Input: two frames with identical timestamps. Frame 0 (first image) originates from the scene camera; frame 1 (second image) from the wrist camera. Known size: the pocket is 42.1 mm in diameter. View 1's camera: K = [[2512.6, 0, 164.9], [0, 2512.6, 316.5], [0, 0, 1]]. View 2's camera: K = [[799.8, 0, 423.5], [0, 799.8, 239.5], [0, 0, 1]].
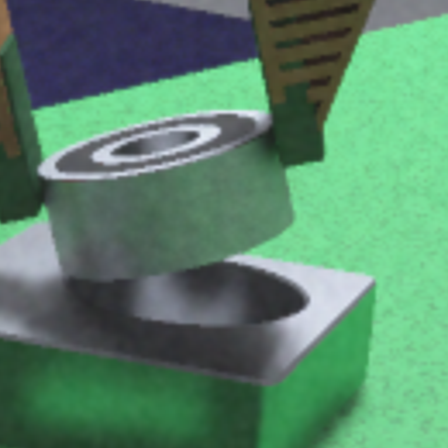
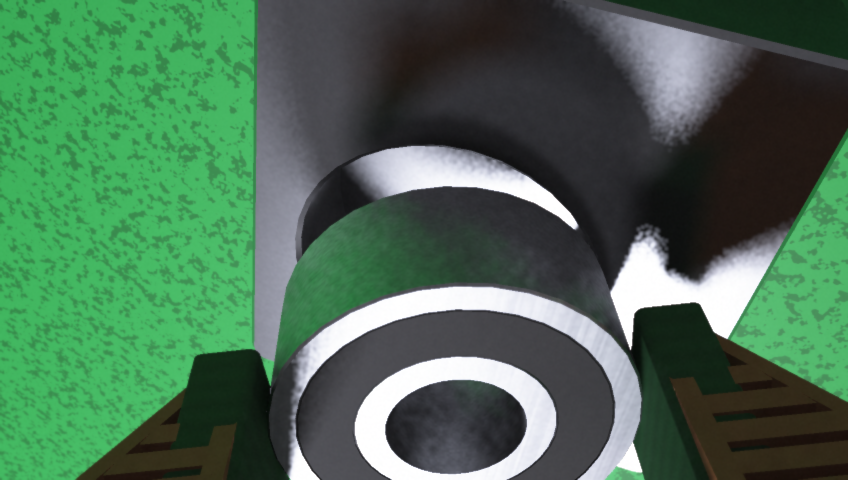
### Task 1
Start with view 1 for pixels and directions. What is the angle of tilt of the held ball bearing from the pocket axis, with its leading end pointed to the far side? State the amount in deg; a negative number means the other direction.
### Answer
0

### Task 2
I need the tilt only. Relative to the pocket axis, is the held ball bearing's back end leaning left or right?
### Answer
Left

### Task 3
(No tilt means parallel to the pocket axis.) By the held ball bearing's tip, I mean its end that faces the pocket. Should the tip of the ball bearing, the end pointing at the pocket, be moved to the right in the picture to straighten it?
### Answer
No
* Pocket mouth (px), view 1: (186, 287)
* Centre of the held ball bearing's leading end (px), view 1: (176, 240)
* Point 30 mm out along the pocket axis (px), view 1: (201, 120)
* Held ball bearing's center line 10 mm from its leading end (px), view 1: (164, 185)
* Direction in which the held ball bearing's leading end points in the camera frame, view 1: [0.21, 0.94, 0.27]
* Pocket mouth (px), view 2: (443, 280)
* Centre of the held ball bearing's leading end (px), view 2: (445, 322)
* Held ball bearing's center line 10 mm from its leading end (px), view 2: (451, 379)
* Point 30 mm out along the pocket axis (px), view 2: (379, 455)
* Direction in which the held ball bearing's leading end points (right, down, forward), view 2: [-0.04, -0.59, 0.80]
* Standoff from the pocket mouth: 8.4 mm
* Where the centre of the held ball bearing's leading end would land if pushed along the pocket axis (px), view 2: (459, 281)
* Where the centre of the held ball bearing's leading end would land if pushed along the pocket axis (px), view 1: (172, 286)
